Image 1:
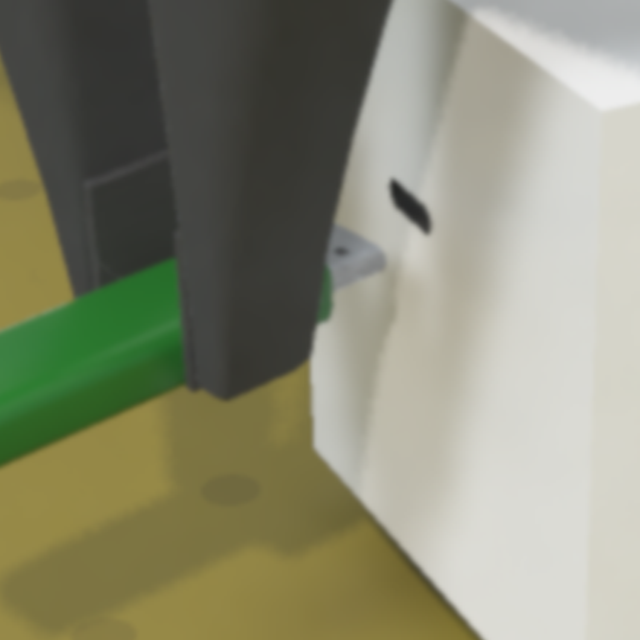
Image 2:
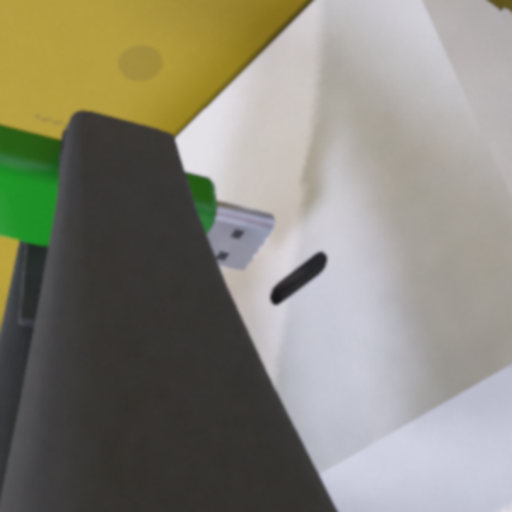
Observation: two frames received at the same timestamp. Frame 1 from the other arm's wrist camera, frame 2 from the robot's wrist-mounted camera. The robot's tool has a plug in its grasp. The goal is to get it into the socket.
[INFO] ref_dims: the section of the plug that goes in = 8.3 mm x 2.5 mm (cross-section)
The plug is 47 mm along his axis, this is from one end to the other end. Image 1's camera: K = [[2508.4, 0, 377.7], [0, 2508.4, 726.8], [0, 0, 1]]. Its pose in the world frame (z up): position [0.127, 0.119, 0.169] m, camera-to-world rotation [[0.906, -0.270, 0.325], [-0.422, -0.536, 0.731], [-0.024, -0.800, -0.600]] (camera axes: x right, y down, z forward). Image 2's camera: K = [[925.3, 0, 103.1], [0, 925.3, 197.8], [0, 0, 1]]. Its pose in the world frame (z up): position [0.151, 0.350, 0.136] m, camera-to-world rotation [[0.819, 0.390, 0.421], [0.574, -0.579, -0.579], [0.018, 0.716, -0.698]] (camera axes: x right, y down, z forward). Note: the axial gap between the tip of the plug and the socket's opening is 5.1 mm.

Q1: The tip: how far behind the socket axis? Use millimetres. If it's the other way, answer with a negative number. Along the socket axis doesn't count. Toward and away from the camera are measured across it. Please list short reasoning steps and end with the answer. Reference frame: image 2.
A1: Image 2: tip at [258, 242], socket at [297, 278]
Image 1: tip at [356, 244], socket at [410, 206]
Let g be the gap along the axis, d the offset away from image 2's camera, and s the offset downward in image 2
s ≈ -1.5 mm
In image 2 it looks 5.2 mm out along the axis: 0.79 g + 0.61 d + 0.01 s = 5.2
In image 1 it looks 2.2 mm across the axis (down is positive): 0.98 d - 0.19 s = 2.2
Solving: g = 5.1 mm, d = 2.0 mm
Answer: 2.0

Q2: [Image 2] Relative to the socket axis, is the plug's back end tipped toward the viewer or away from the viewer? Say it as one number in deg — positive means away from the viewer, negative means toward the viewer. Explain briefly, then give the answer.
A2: If it were straight, the plug would be seen about 55° from end-on
It's seen about 67° from end-on
Its back end leans 67 - 55 = 12° away from the viewer, so its tip points toward the viewer
Answer: 12

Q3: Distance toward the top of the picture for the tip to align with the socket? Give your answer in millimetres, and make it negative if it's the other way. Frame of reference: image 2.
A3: -1.5

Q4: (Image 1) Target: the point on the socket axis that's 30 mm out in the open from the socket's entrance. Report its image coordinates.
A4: [83, 280]

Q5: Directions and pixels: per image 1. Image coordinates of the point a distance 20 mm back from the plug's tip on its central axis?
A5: [173, 323]

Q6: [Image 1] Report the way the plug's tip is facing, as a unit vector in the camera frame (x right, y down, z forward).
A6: [0.75, -0.42, 0.50]

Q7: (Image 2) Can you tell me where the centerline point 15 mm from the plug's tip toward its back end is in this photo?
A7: [122, 210]

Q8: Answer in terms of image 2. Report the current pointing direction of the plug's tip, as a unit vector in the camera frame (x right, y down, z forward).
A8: [0.95, 0.23, 0.23]

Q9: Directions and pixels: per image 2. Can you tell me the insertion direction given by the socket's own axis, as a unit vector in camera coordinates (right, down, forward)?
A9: [0.82, 0.39, 0.42]

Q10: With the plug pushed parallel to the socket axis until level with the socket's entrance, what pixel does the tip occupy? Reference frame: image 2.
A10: [294, 260]

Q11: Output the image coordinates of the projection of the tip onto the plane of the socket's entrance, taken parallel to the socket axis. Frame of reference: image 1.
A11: [410, 232]

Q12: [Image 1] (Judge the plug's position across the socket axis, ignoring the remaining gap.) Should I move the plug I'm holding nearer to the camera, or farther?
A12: I should move it nearer.

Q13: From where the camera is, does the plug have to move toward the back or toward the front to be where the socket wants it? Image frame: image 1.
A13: front
